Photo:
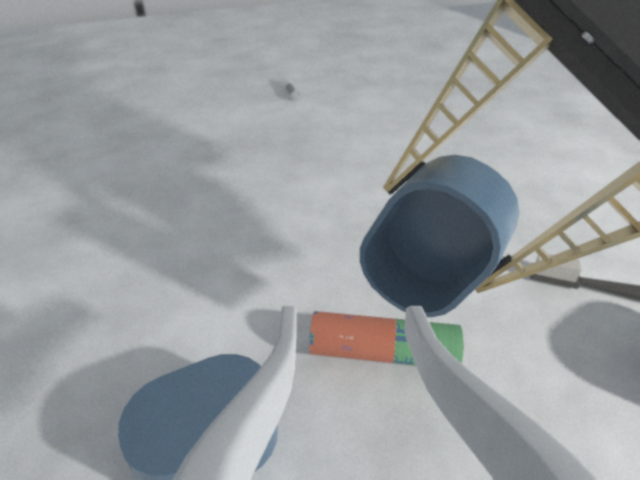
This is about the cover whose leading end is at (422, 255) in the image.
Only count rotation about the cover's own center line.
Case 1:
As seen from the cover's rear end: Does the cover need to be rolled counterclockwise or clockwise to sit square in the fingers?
counterclockwise

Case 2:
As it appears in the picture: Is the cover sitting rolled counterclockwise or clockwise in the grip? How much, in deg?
counterclockwise, 11°

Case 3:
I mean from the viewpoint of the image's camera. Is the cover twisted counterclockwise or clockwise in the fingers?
counterclockwise
